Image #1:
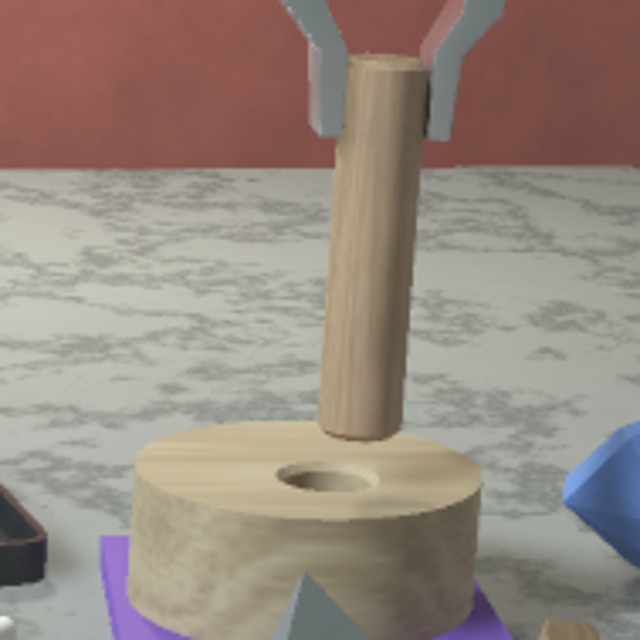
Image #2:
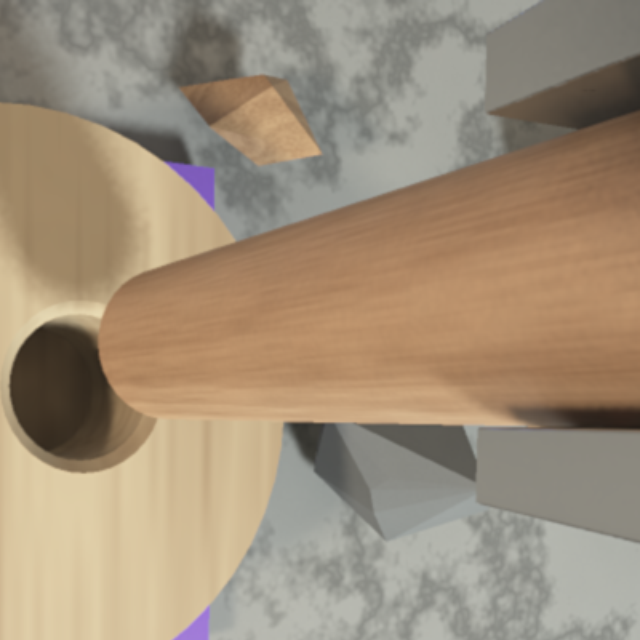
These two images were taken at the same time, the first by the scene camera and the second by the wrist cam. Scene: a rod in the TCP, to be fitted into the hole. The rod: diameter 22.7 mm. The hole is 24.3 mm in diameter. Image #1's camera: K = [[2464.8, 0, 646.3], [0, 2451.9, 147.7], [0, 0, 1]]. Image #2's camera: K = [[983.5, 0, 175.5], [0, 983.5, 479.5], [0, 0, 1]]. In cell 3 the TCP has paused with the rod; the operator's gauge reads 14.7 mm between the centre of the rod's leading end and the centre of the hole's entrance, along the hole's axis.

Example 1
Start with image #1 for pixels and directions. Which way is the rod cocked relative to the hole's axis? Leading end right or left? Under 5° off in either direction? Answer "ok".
ok

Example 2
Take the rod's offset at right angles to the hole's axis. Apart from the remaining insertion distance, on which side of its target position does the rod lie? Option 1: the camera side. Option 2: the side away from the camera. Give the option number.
1

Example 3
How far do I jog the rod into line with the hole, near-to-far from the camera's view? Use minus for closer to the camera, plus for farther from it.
+6 mm
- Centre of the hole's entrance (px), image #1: (328, 476)
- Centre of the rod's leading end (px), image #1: (359, 432)
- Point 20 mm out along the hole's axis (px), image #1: (332, 406)
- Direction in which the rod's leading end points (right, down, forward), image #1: [-0.09, 0.99, 0.15]
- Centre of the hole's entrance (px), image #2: (84, 387)
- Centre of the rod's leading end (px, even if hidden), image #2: (163, 345)
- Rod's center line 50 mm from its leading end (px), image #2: (354, 316)
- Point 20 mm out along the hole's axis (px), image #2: (130, 384)
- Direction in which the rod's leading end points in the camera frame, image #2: [-0.42, -0.06, 0.90]
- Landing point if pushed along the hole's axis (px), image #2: (127, 350)
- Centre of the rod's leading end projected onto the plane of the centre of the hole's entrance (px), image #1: (355, 485)
